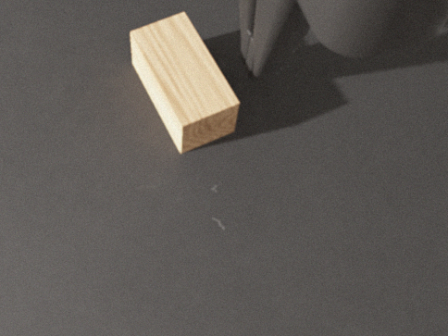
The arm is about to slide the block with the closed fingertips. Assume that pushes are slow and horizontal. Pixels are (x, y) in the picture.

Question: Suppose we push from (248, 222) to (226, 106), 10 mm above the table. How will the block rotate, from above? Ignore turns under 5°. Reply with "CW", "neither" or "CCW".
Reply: CCW

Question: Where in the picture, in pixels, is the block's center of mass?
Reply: (182, 82)
